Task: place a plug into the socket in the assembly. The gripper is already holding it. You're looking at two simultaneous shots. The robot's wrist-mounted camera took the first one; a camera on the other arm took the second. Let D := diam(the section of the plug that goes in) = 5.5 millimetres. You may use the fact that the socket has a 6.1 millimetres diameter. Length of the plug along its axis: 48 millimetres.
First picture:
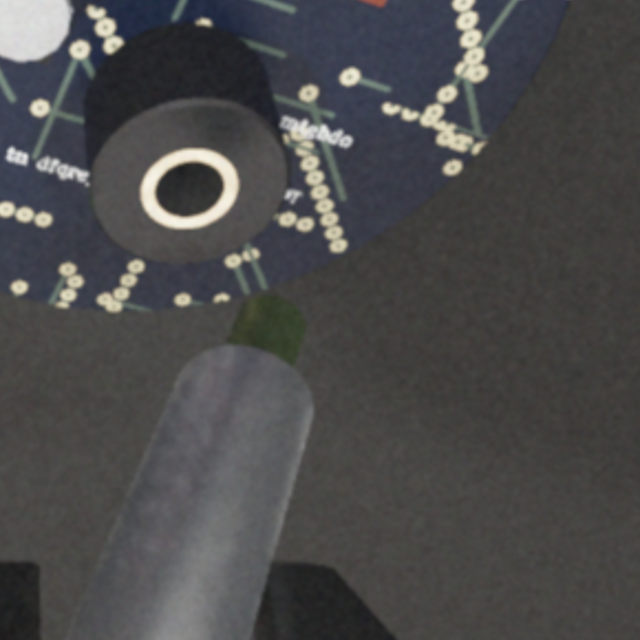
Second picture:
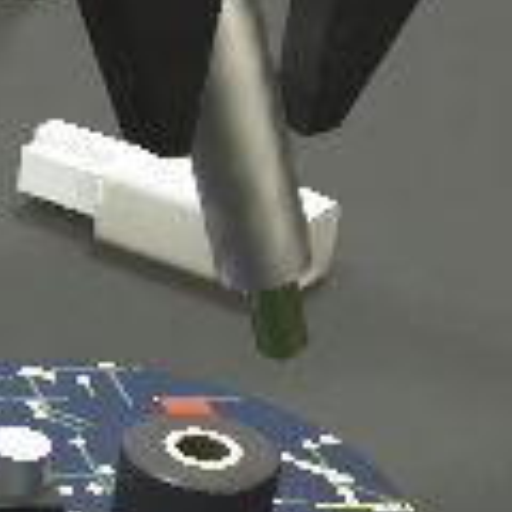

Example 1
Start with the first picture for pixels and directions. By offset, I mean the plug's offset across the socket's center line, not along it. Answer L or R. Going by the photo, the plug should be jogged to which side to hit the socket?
L

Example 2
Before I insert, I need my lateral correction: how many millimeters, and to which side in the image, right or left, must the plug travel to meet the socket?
4.7 mm, left

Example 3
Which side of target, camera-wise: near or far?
Far.

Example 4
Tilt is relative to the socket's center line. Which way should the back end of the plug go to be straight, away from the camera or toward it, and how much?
Away from the camera, 13 degrees.

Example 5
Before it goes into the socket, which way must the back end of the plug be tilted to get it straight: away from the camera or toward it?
The back end must be tilted 13° away from the camera.

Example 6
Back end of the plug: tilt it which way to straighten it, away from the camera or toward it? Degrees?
Away from the camera, 13°

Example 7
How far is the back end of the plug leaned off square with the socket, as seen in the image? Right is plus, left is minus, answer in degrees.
-18°

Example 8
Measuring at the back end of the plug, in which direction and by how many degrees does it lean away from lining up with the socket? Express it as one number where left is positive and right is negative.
+18°

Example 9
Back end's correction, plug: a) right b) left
a
